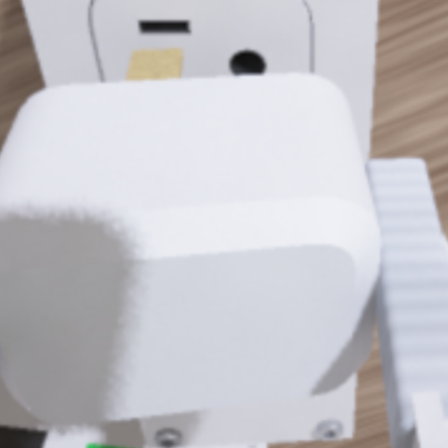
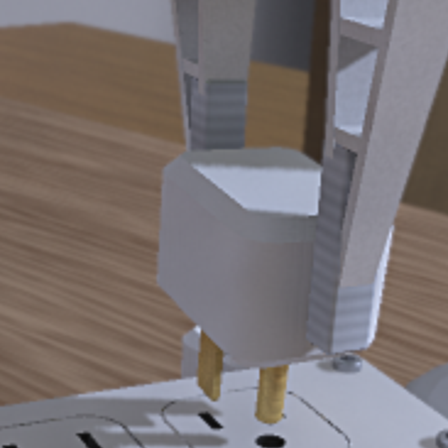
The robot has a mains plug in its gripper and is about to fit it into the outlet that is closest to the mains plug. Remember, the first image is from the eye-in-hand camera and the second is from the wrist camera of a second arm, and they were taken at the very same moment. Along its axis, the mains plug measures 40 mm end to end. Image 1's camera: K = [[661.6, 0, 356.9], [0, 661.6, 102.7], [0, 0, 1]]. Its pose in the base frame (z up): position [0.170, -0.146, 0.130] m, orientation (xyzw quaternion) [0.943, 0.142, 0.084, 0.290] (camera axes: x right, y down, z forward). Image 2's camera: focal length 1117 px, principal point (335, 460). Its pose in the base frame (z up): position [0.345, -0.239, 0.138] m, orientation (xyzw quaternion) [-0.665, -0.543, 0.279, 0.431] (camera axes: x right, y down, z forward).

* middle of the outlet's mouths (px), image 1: (206, 65)
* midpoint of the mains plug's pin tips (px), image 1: (202, 90)
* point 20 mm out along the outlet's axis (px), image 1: (188, 153)
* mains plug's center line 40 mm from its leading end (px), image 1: (186, 337)
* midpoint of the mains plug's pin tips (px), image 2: (252, 402)
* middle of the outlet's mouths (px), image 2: (255, 427)
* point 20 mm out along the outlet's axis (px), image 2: (262, 323)
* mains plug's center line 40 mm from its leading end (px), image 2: (277, 182)
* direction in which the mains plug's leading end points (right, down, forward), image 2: [-0.14, 0.84, 0.53]
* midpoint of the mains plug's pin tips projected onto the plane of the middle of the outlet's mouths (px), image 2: (251, 428)
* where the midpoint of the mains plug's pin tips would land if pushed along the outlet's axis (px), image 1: (206, 70)
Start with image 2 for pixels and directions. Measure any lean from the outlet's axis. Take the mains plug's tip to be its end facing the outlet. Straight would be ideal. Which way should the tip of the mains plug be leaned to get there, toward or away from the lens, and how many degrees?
Toward the lens, 4°
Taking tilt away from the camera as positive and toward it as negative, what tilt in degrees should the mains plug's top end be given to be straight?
+4°
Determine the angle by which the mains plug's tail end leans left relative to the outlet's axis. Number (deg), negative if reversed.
-2
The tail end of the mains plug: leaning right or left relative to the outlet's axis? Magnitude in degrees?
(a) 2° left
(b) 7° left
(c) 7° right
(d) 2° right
d
